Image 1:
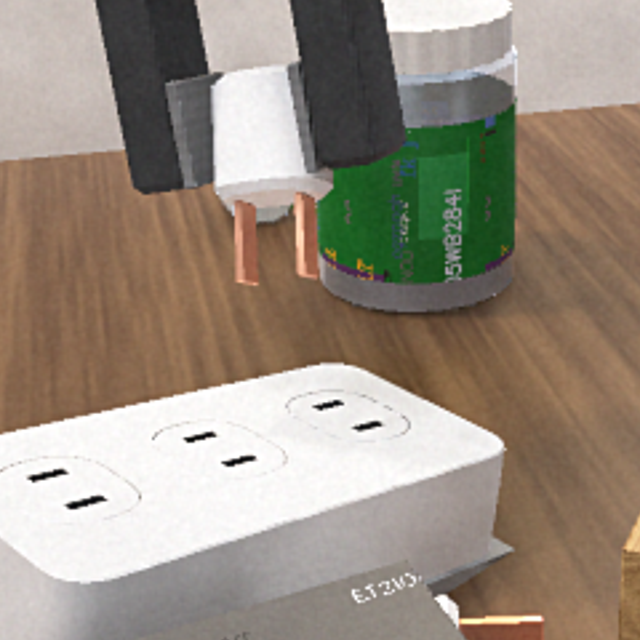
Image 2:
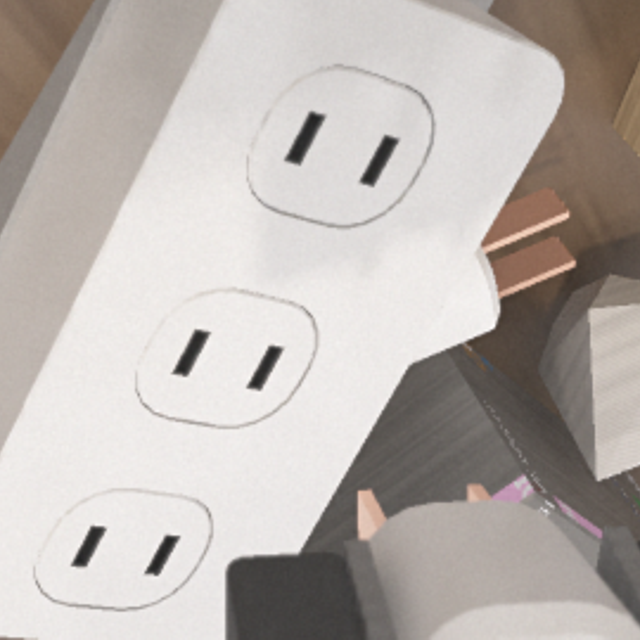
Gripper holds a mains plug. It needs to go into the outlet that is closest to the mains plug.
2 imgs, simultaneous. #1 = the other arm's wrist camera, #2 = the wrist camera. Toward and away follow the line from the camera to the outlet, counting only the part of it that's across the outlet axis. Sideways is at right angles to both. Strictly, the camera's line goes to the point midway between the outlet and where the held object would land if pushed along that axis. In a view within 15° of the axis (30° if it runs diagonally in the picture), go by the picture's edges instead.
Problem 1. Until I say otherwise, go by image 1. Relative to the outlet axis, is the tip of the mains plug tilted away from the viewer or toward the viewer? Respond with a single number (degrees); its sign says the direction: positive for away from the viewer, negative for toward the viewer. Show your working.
If it were straight, the mains plug would be seen about 72° from end-on
It's seen about 98° from end-on
Its back end leans 98 - 72 = 26° away from the viewer, so its tip points toward the viewer
Answer: -26
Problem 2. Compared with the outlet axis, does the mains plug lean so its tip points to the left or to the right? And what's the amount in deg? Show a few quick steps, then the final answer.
Tip at (277, 280)
30 mm back along its center line: (271, 128)
If it were straight, that would be at (293, 127)
The difference has a component of 20.9 px to the left
At about 5.31 px/mm, that's 20.9 / 5.31 = 3.9 mm
Its back end leans asin(3.9 / 30) = 7° that way, so its tip points to the right
Answer: right, 7°
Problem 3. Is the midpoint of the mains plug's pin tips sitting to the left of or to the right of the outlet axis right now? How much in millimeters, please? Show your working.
Tip at (277, 280), outlet at (219, 448)
Gap along the axis ≈ 35.6 mm
Pushed straight in, it lands at (260, 452)
Its miss has a component of 40.7 px to the right
Scale that way ≈ 5.14 px/mm
Offset = 40.7 / 5.14 = 7.9 mm
Answer: right, 7.9 mm
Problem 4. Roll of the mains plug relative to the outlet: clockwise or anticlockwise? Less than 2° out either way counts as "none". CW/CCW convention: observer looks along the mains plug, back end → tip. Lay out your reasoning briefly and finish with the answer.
Across its tip, its midline runs from (244, 284) to (312, 276)
Matched to the outlet, that would run from (254, 285) to (302, 275)
So it's rolled about 25° anticlockwise
Answer: anticlockwise
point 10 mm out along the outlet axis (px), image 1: (224, 401)
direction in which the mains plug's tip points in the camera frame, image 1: [0.06, 0.98, -0.18]
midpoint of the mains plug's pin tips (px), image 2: (419, 512)
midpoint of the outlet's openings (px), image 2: (228, 360)
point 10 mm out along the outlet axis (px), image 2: (261, 406)
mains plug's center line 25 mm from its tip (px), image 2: (487, 626)
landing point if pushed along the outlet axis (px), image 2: (278, 332)
